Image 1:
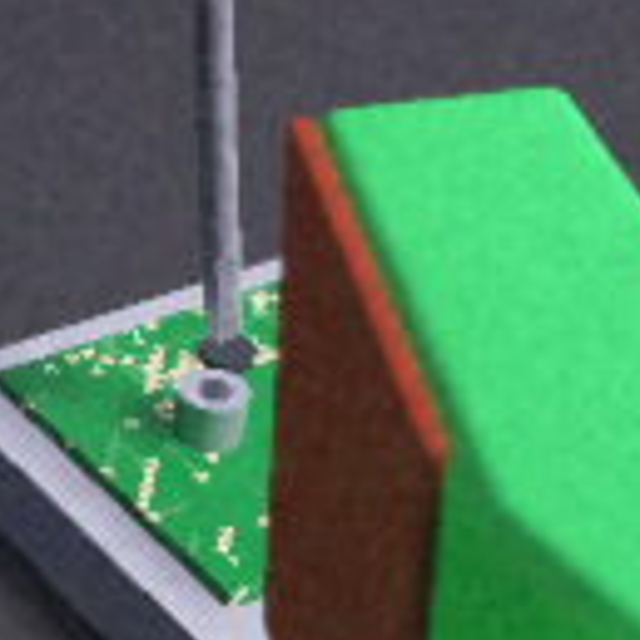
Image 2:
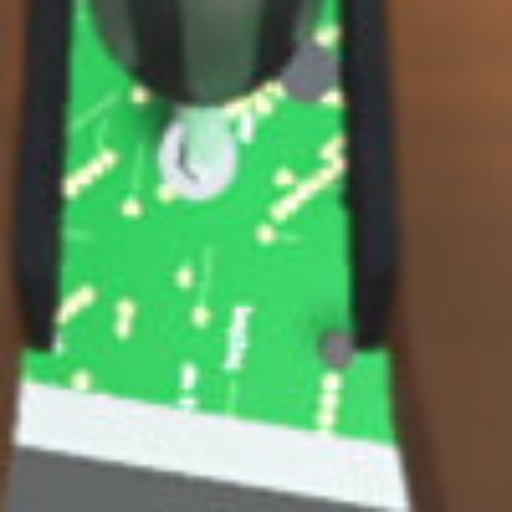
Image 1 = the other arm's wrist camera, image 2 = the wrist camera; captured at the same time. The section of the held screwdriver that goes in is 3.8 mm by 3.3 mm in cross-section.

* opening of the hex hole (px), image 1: [214, 389]
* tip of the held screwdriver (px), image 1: [223, 332]
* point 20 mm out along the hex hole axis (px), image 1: [243, 233]
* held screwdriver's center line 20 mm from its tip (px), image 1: [217, 166]
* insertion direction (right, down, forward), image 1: [-0.04, 0.79, 0.61]
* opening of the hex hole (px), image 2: [197, 157]
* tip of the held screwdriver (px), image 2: [204, 158]
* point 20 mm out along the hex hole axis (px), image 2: [216, 166]
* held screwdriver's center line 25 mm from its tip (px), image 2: [204, 121]
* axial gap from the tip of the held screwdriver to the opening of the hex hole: 7.3 mm
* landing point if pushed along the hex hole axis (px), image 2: [197, 155]
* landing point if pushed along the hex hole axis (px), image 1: [213, 388]

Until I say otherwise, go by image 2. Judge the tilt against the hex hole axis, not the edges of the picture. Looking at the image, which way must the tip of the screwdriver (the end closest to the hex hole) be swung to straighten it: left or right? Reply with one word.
left

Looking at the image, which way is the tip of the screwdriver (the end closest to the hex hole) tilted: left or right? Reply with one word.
right

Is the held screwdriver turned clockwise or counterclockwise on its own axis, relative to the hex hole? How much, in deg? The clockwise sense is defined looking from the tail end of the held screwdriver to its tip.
Can't tell exactly from this view: probably between 14.0° clockwise and 17.0° counterclockwise. A closer look or another angle would help.

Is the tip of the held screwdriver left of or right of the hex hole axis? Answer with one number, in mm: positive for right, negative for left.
0.0

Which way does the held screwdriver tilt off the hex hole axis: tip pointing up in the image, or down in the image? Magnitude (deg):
8.9° down
